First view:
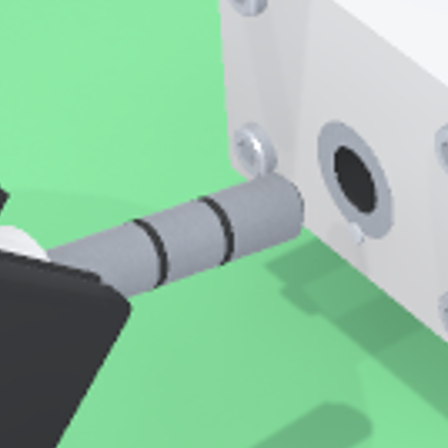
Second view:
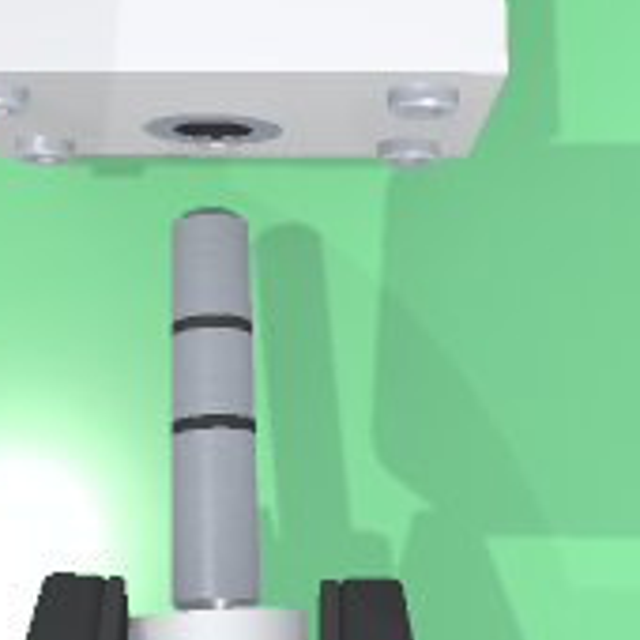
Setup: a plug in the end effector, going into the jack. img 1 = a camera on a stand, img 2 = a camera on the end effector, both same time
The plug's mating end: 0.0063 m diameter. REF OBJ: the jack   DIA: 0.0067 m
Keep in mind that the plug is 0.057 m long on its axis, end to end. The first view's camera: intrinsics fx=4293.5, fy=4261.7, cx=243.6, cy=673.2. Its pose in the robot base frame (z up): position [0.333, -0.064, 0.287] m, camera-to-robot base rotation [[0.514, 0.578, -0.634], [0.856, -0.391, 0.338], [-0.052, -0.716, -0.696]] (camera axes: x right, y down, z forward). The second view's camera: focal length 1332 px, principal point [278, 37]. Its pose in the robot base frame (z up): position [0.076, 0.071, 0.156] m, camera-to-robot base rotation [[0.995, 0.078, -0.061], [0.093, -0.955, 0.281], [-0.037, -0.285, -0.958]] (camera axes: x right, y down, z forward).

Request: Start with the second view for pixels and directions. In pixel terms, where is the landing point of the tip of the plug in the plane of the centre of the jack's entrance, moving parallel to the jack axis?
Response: [212, 127]
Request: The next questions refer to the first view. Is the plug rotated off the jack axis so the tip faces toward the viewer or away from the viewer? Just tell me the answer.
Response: Away
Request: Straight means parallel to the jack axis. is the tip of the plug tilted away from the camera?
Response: yes
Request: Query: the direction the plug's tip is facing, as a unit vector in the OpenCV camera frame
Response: [0.77, -0.33, 0.54]
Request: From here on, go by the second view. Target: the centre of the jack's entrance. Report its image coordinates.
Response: [213, 129]
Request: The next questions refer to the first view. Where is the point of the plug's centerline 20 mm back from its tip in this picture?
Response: [114, 264]
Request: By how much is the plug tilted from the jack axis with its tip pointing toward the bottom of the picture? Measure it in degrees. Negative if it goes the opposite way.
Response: 5
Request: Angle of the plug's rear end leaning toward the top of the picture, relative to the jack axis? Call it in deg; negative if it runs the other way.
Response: 5
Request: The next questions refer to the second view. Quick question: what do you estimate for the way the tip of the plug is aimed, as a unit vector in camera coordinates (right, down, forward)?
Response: [-0.04, -0.89, 0.46]
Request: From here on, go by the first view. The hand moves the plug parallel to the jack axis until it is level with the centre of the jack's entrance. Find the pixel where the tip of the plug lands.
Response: [355, 172]
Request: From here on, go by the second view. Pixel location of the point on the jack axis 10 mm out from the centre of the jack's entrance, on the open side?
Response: [209, 249]
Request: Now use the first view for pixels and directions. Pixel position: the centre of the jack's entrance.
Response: [355, 180]
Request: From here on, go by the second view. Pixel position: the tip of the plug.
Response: [209, 216]
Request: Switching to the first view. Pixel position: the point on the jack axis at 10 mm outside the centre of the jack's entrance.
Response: [266, 222]
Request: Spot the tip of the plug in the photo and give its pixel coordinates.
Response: [289, 203]
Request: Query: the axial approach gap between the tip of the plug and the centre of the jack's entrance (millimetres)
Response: 7.4 mm
